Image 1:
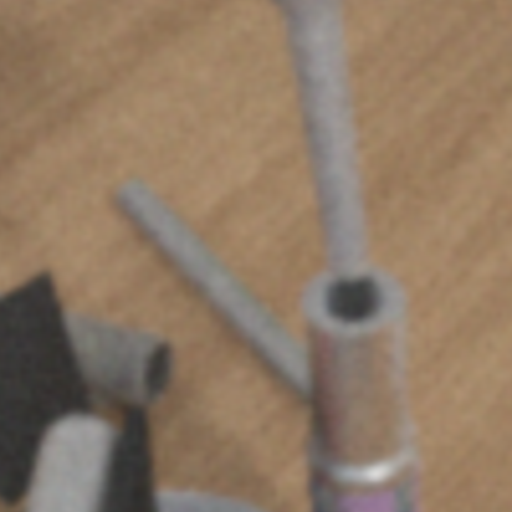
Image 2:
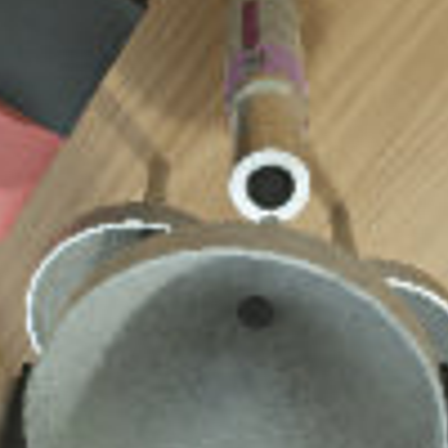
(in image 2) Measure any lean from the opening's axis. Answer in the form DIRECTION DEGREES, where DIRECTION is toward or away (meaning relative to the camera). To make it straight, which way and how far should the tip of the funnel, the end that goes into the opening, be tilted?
toward 9.8
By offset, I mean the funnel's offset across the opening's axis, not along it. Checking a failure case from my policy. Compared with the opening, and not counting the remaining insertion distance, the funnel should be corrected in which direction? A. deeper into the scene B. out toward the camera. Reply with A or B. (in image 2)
B
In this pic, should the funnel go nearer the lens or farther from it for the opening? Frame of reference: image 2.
Nearer
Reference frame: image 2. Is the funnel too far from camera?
Yes
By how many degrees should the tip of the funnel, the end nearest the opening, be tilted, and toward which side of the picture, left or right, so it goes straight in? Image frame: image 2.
4.3° to the left
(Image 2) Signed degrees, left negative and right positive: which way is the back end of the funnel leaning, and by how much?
-4.3°
